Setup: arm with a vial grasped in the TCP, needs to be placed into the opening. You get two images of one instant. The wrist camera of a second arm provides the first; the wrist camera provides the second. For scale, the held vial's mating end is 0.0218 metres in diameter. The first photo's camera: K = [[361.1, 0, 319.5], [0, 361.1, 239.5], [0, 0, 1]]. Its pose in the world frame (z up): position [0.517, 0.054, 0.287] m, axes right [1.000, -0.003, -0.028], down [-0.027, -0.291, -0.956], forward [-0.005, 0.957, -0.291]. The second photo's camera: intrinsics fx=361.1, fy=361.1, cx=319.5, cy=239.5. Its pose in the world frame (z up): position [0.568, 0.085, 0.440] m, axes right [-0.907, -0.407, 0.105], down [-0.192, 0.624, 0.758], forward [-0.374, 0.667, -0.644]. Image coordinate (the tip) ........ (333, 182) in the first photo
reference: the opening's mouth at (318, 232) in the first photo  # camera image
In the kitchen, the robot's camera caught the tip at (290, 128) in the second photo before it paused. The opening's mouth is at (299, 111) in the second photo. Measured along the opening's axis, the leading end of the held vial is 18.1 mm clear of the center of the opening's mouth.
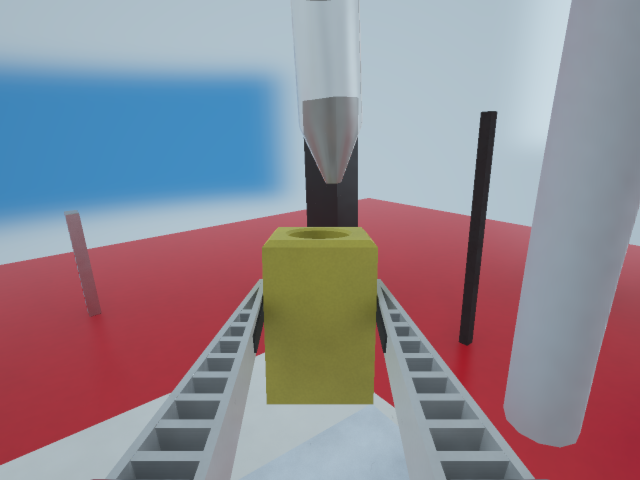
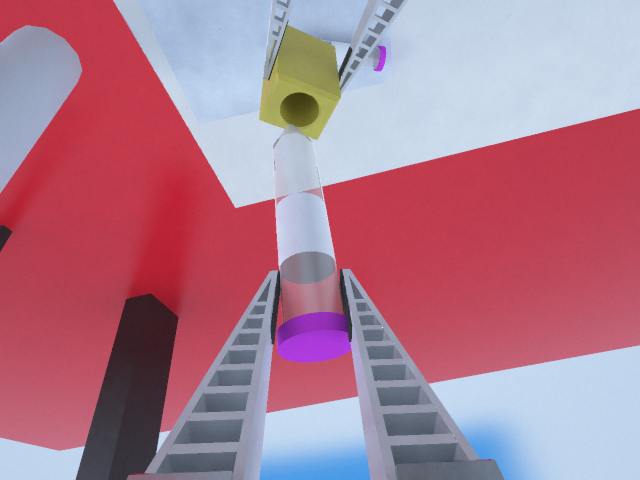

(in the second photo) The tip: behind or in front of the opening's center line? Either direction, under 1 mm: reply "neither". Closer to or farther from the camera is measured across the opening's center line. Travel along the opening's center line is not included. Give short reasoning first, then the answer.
The second photo: tip at (290, 128), opening at (299, 111)
The first photo: tip at (333, 182), opening at (318, 232)
Let g be the gap along the axis, d the offset away from the second photo's camera, and s the offset to the right in the second photo
s ≈ -4.8 mm
In the second photo it looks 8.8 mm out along the axis: 0.57 g + 0.82 d + 0.02 s = 8.8
In the first photo it looks 17.9 mm out along the axis: 0.99 g + 0.15 d - 0.06 s = 17.9
Solving: g = 18.0 mm, d = -1.7 mm
Answer: in front
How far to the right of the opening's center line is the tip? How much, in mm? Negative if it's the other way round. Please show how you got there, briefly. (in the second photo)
Tip at (290, 128), opening at (299, 111)
Gap along the axis ≈ 18.1 mm
Pushed straight in, it lands at (291, 108)
Its miss has a component of 8.5 px to the left
Scale that way ≈ 1.76 px/mm
Offset = 8.5 / 1.76 = 4.8 mm
Answer: -4.8
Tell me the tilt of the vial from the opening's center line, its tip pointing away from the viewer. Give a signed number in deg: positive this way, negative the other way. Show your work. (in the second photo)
Tip at (290, 128)
50 mm back along its center line: (298, 193)
If it were straight, that would be at (289, 198)
The difference has a component of 4.4 px toward the viewer
At about 1.49 px/mm, that's 4.4 / 1.49 = 3.0 mm
Its rear end leans asin(3.0 / 50) = 3° that way, so its tip points away from the viewer
Answer: 3
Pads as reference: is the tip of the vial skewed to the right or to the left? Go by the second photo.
left
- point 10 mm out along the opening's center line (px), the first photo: (318, 205)
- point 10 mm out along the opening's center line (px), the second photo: (299, 122)
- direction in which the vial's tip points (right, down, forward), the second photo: [-0.12, -0.78, 0.62]
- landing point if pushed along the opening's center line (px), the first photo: (333, 232)
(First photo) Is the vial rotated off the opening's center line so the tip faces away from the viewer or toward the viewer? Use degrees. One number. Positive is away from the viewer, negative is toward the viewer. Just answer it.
5
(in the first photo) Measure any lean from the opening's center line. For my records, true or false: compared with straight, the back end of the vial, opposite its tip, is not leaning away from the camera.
True
